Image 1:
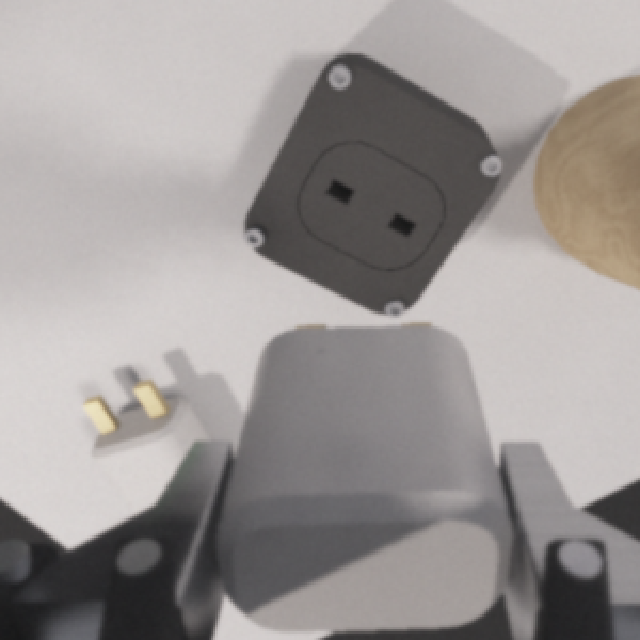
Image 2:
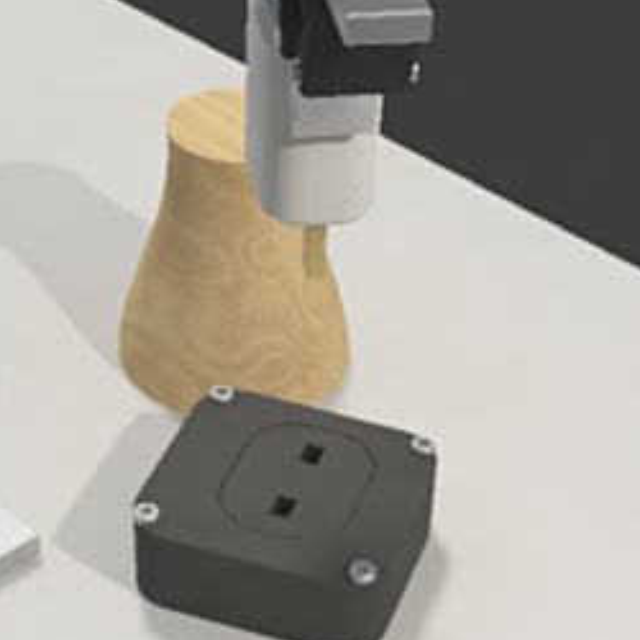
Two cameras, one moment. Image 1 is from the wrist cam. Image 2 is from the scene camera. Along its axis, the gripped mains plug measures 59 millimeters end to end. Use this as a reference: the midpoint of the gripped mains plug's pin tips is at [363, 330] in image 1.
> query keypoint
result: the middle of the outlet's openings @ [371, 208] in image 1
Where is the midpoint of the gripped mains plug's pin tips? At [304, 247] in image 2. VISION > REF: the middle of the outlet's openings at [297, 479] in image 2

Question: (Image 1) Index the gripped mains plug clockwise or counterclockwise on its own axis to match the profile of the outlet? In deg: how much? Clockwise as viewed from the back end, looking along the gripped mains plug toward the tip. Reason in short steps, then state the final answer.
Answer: Across its tip, its midline runs from [296, 331] to [430, 328]
Matched to the outlet, that would run from [303, 302] to [421, 356]
So it's rolled about 30° counterclockwise
Answer: clockwise, 30°
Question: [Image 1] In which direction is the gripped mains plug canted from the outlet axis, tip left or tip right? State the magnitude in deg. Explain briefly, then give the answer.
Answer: Tip at [363, 330]
50 mm back along its center line: [365, 524]
If it were straight, that would be at [351, 518]
The difference has a component of 15.0 px right
At about 7.08 px/mm, that's 15.0 / 7.08 = 2.1 mm
Its back end leans asin(2.1 / 50) = 2° that way, so its tip points left
Answer: left, 2°
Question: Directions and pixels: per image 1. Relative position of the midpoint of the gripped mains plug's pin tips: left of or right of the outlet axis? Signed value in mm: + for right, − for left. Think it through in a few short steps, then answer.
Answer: Tip at [363, 330], outlet at [371, 208]
Gap along the axis ≈ 71.5 mm
Pushed straight in, it lands at [371, 207]
Its miss has a component of 0.2 px right
Scale that way ≈ 3.23 px/mm
Offset = 0.2 / 3.23 = 0.1 mm
Answer: 0.1
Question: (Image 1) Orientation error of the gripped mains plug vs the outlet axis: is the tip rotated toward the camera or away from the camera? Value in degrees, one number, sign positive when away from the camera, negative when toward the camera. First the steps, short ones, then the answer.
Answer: If it were straight, the gripped mains plug would be seen about 32° from end-on
It's seen about 33° from end-on
Its back end leans 33 - 32 = 1° away from the camera, so its tip points toward the camera
Answer: -1
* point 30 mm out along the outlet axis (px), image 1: [368, 249]
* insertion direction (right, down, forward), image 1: [0.01, -0.43, 0.90]
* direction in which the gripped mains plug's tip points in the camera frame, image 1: [-0.03, -0.45, 0.89]
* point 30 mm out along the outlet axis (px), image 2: [301, 387]
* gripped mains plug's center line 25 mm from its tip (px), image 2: [309, 150]
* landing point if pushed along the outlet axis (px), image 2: [296, 479]
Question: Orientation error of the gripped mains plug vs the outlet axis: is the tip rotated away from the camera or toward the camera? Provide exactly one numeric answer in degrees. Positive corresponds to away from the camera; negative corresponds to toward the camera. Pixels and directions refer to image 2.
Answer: -3
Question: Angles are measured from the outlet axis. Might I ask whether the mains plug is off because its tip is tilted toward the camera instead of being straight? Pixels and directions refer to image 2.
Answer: Yes
